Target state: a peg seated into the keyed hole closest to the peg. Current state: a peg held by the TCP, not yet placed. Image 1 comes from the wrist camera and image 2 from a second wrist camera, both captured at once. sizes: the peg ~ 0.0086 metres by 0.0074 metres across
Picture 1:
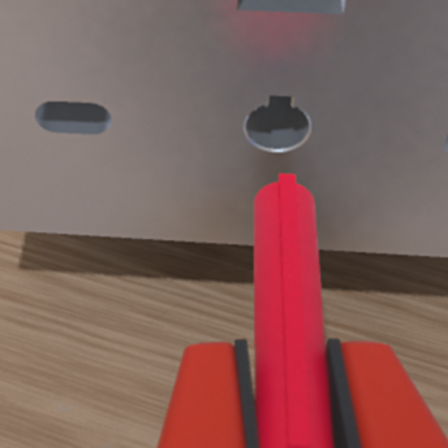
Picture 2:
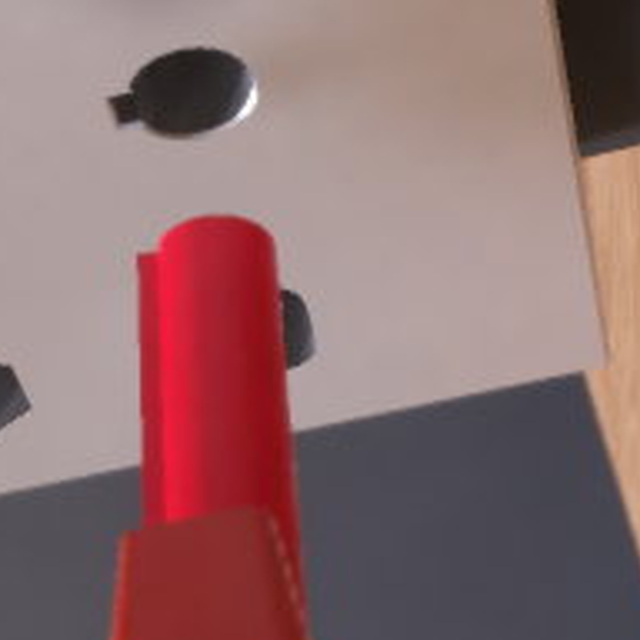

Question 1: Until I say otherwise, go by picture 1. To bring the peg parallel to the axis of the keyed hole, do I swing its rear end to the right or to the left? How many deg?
0 degrees
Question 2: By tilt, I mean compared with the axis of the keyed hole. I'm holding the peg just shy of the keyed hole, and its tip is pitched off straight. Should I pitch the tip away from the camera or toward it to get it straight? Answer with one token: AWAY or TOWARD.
TOWARD
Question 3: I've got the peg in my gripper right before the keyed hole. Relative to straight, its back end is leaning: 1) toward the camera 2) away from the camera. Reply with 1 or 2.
1
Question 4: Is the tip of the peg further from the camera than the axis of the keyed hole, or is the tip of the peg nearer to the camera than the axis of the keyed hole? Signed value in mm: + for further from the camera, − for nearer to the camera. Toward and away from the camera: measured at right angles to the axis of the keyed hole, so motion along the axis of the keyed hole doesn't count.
0
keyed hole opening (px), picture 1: (277, 127)
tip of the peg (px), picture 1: (284, 204)
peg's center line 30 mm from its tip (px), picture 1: (291, 399)
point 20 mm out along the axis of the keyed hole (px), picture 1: (281, 239)
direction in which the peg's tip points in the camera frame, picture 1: [0.13, -0.55, 0.82]
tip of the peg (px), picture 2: (216, 251)
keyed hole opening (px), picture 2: (191, 94)
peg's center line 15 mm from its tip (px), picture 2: (228, 454)
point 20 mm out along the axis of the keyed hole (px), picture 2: (234, 324)
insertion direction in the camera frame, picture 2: [-0.01, -0.70, 0.71]
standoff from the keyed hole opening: 14 mm
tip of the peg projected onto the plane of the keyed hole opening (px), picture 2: (187, 91)
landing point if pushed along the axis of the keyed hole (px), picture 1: (280, 126)
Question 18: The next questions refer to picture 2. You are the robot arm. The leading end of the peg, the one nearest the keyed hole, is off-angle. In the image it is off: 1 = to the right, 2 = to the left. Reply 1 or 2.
1
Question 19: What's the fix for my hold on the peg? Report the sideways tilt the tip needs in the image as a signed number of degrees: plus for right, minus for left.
-6°
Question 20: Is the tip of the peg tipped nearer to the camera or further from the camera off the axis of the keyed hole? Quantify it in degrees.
nearer, 1 degree
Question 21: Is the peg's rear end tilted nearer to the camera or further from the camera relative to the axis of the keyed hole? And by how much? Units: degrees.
further, 1 degree
